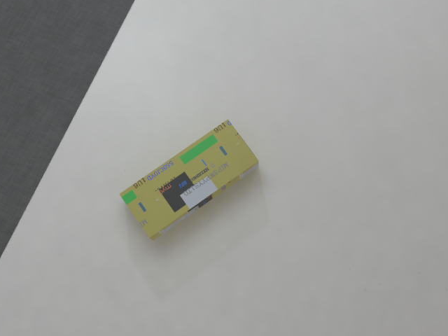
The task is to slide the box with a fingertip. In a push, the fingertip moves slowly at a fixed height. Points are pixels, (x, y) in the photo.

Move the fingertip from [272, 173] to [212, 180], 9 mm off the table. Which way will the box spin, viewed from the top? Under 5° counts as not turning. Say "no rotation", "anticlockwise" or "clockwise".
anticlockwise
